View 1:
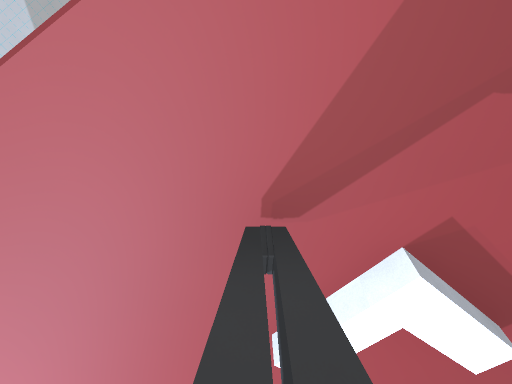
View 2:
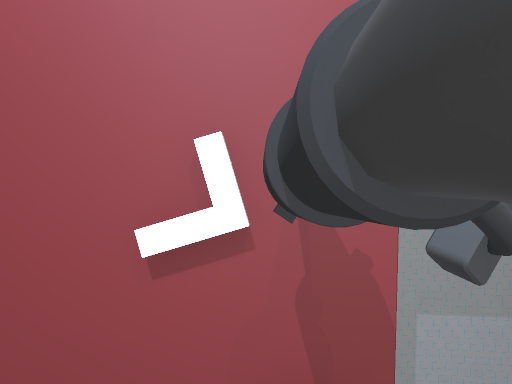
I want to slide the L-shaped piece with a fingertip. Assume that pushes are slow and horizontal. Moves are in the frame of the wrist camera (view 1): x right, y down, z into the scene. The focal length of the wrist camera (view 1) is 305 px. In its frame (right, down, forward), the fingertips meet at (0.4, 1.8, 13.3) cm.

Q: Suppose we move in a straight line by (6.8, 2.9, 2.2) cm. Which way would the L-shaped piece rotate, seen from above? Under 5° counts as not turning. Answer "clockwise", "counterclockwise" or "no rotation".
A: clockwise

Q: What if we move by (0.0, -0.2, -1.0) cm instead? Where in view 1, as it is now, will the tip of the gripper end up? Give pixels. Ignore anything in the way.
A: (265, 231)

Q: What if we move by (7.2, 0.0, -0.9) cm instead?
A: (443, 236)
